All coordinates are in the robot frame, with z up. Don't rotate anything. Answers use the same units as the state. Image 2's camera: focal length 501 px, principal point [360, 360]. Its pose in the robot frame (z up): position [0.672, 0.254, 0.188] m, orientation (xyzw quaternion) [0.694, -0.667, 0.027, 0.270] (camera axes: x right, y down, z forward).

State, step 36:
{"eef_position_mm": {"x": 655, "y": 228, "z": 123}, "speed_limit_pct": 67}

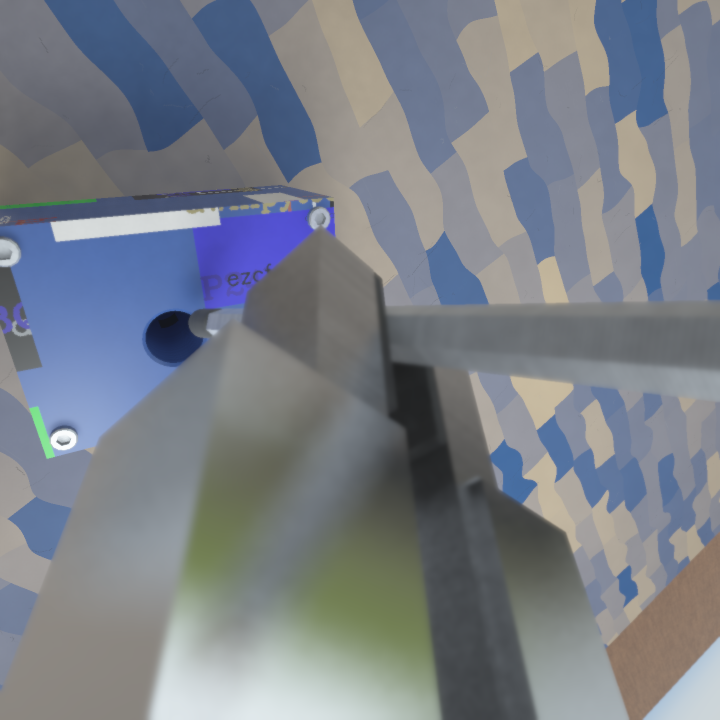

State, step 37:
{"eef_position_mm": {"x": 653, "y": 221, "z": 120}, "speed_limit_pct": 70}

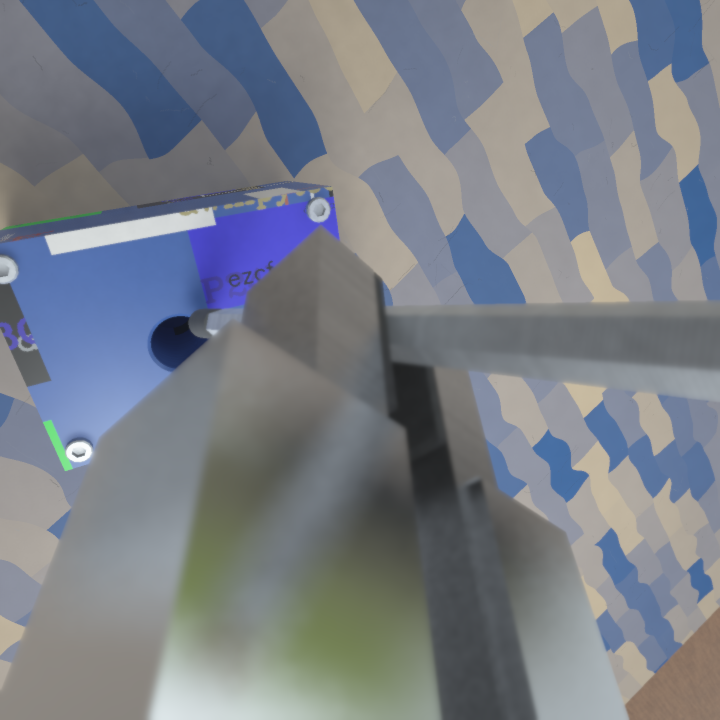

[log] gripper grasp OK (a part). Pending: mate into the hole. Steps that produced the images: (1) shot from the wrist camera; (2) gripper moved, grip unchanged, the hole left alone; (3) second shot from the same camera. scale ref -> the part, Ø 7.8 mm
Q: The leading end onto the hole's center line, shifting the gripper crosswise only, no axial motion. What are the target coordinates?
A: {"x": 646, "y": 226, "z": 120}

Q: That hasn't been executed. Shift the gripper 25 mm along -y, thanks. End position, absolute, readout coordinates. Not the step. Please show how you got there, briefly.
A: Now at {"x": 653, "y": 221, "z": 120}
Move by {"x": 0, "y": -25, "z": 0}
x: 653 + 0 = 653
y: 221 - 25 = 196
z: 120 + 0 = 120
Final answer: {"x": 653, "y": 196, "z": 120}
